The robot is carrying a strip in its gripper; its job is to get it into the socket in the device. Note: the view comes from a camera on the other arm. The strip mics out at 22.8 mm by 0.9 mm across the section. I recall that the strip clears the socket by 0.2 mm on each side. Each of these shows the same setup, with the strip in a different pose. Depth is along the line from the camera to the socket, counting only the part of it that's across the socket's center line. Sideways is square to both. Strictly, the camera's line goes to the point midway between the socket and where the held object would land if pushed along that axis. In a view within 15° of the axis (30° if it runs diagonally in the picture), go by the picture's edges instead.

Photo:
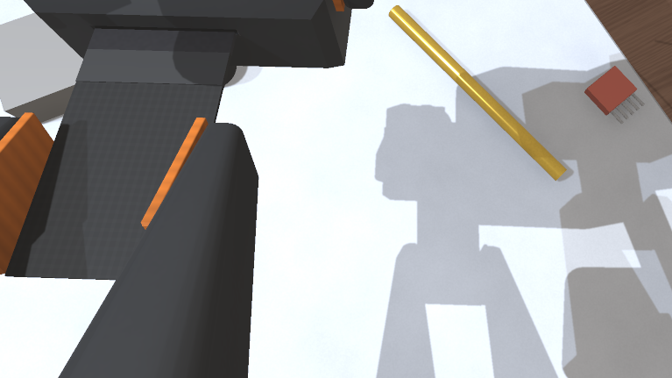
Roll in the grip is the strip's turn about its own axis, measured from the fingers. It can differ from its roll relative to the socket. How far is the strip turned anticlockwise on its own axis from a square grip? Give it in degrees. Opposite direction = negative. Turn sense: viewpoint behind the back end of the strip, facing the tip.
0

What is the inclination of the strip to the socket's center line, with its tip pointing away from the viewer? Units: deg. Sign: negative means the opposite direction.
0

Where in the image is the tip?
(165, 32)

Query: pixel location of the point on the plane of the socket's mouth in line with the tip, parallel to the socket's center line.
(166, 31)

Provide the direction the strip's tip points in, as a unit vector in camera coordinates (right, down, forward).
[0.03, -0.91, 0.41]

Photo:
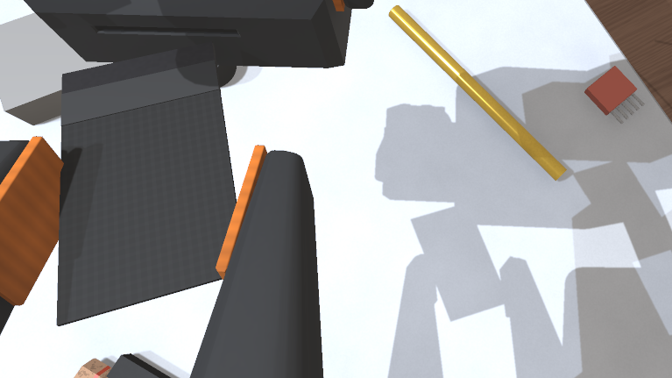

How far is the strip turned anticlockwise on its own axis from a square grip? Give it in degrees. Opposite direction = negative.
1

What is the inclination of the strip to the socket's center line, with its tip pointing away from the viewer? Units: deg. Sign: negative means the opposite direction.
15

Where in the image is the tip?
(140, 59)

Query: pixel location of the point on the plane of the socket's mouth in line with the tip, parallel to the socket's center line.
(148, 32)

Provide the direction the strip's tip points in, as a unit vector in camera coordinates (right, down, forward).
[-0.31, -0.84, 0.46]

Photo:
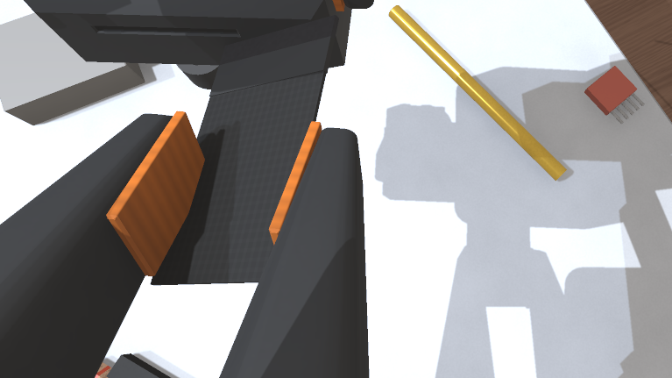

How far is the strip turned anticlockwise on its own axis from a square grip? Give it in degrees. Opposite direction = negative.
26

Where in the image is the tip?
(279, 32)

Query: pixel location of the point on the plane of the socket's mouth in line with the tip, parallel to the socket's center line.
(280, 29)

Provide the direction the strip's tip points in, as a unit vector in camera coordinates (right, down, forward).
[0.09, -0.90, 0.42]

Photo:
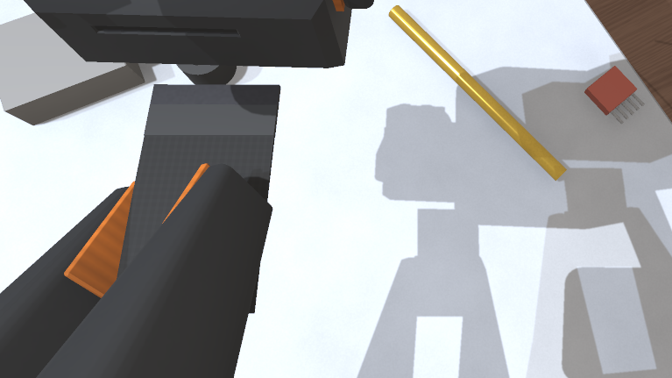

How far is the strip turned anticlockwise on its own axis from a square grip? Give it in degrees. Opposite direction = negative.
-29

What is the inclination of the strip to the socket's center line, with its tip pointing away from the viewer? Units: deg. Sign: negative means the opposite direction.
-3

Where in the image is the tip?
(217, 85)

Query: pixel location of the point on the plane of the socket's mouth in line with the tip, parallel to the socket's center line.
(220, 76)

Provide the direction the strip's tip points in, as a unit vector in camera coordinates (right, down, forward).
[0.00, -0.94, 0.33]

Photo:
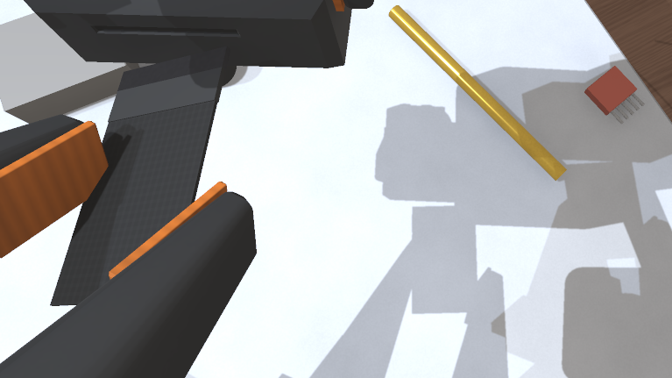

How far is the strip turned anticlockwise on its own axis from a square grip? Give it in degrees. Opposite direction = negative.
19

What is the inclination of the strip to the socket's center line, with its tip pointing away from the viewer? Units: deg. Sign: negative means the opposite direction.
0

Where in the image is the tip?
(175, 60)

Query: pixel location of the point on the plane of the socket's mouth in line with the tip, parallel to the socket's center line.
(178, 49)

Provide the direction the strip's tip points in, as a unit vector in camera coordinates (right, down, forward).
[0.03, -0.91, 0.41]

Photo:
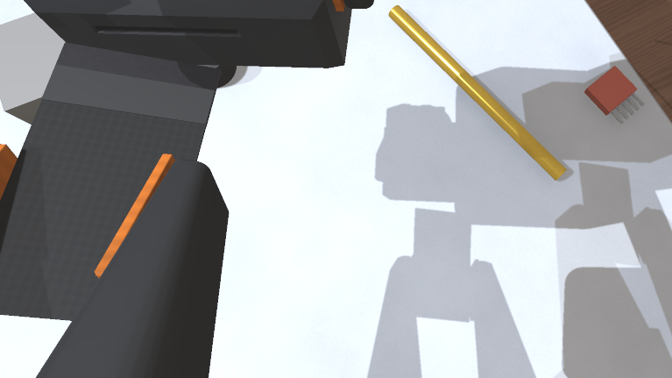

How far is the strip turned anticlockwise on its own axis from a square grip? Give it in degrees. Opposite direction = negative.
-13

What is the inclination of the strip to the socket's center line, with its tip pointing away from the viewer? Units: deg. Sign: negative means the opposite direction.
-2

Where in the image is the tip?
(145, 57)

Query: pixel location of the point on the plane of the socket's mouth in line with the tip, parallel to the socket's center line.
(154, 29)

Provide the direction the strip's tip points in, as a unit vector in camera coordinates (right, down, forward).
[0.06, -0.92, 0.39]

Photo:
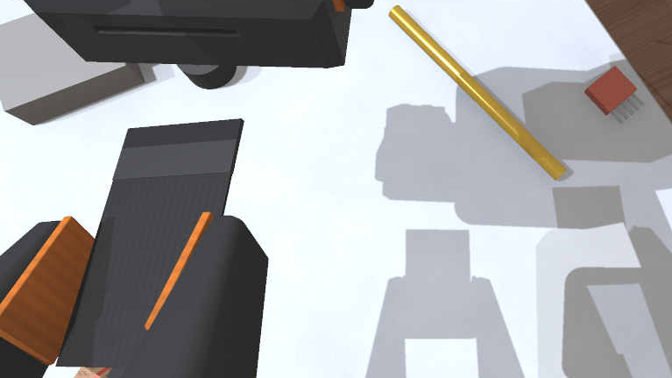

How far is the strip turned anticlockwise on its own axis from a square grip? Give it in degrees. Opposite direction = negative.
2

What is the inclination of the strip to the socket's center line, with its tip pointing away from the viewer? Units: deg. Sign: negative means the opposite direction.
0

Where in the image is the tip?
(185, 124)

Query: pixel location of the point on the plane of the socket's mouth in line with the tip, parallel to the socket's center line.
(198, 75)

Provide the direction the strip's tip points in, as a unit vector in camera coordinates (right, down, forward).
[0.03, -0.91, 0.41]

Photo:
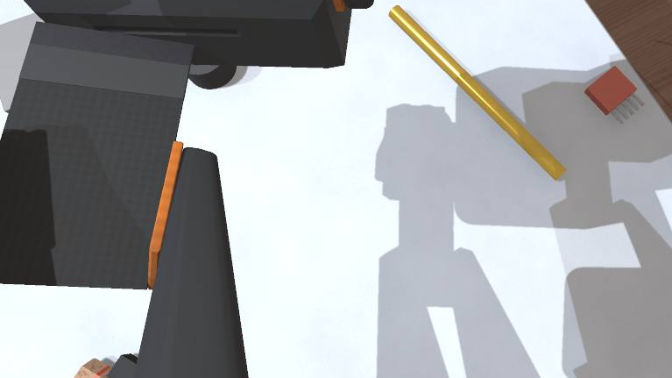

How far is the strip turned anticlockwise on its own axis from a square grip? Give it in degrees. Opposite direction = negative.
9

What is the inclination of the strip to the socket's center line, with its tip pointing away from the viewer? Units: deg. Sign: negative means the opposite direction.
-3

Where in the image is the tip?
(118, 34)

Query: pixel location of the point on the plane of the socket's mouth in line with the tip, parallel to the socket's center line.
(119, 31)

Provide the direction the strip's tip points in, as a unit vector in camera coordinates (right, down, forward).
[0.01, -0.94, 0.33]
